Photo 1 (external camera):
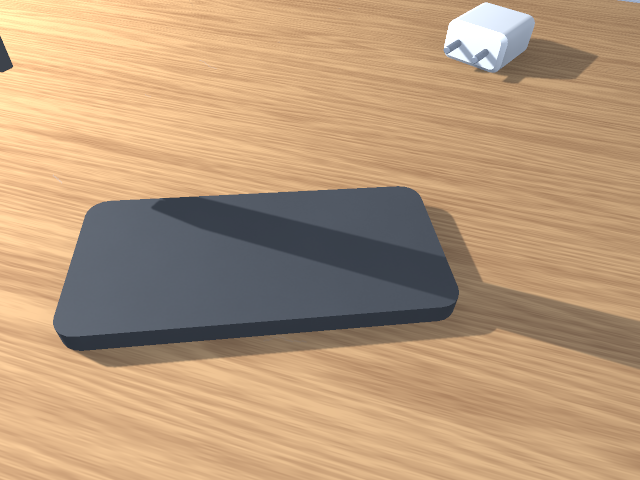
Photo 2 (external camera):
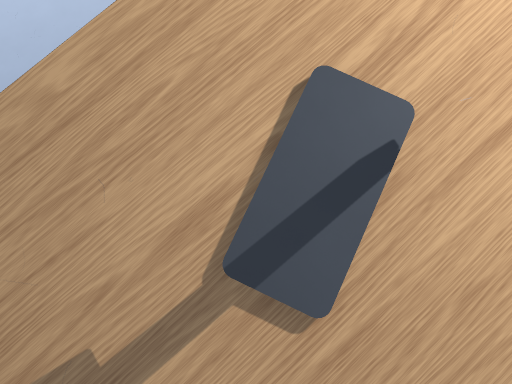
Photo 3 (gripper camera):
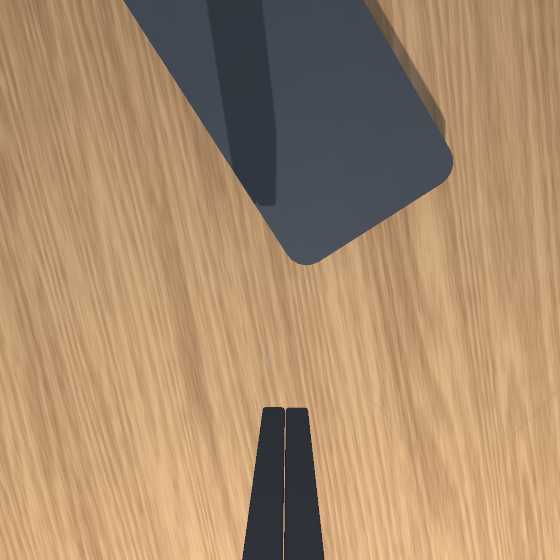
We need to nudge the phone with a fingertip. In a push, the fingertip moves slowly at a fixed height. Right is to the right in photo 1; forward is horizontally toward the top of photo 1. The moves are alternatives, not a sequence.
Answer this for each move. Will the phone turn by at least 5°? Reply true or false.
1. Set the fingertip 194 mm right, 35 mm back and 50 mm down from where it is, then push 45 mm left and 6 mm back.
false
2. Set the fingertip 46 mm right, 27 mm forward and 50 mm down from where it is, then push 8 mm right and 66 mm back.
true
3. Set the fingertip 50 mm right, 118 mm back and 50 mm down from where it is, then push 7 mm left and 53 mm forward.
true
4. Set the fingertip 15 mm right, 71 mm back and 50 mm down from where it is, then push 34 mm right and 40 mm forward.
true
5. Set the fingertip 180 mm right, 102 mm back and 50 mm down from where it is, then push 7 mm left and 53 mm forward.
true
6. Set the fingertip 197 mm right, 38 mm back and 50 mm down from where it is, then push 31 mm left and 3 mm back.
false
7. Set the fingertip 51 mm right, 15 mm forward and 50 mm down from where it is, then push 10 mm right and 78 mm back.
true
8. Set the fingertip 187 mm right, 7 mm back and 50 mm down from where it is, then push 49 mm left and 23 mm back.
false
